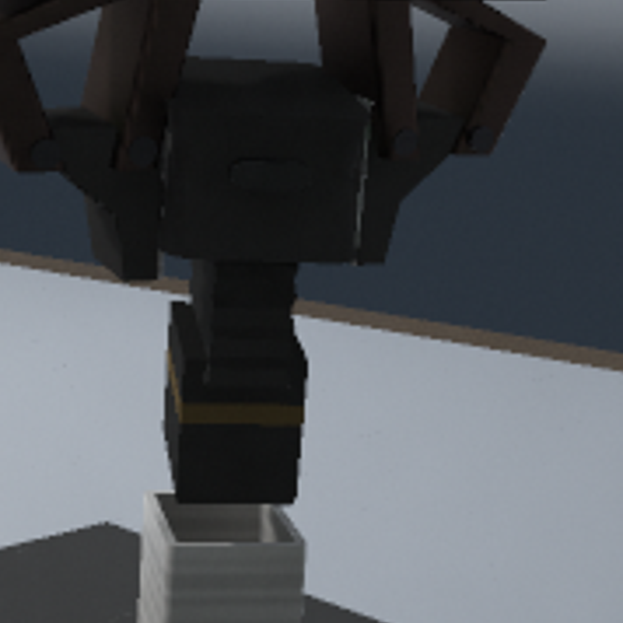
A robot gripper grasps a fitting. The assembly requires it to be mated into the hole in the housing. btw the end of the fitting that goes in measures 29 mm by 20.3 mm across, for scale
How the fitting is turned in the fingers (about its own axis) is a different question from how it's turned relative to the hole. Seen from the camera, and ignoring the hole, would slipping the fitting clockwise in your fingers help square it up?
No
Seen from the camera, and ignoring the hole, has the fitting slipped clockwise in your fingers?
Yes
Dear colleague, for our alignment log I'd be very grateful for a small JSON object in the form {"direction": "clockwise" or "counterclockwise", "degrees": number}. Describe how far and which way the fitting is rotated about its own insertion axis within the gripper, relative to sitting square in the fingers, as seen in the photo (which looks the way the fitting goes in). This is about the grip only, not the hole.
{"direction": "clockwise", "degrees": 18}
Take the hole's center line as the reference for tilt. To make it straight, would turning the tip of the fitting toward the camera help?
Yes
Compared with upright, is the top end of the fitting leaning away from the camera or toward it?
toward
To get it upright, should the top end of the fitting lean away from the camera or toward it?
away
